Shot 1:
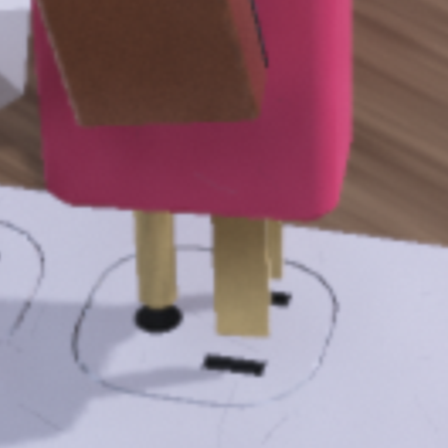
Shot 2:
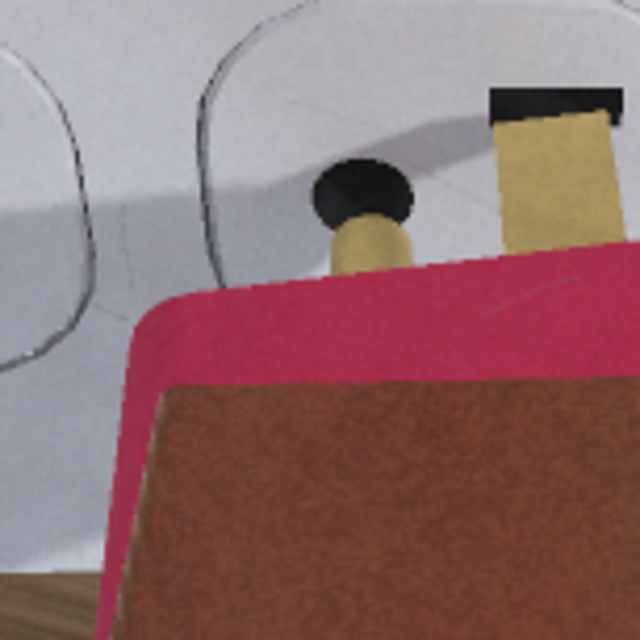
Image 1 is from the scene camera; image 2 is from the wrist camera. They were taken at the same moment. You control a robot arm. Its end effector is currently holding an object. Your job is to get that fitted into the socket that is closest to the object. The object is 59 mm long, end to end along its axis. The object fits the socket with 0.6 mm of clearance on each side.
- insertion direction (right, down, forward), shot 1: [-0.03, 0.66, 0.75]
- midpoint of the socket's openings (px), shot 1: (205, 324)
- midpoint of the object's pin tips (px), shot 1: (207, 303)
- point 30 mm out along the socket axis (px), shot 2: (488, 591)
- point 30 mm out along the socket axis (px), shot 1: (188, 120)
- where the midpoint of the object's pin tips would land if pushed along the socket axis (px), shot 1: (209, 324)
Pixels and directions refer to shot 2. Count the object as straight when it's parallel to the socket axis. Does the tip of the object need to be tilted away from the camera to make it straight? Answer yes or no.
no
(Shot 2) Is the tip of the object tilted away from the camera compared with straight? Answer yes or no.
yes
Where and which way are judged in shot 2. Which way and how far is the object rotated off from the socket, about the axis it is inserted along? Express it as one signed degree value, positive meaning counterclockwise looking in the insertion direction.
+7.2°
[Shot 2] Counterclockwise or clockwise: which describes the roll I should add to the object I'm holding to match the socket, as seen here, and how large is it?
Clockwise, 7.2°.
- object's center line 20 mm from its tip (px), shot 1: (201, 154)
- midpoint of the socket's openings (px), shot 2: (464, 197)
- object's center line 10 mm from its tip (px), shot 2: (480, 336)
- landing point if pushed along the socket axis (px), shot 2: (471, 196)
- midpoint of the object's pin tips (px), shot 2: (473, 234)
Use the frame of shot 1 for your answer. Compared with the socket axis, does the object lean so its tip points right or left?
left
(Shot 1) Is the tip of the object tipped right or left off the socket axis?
left
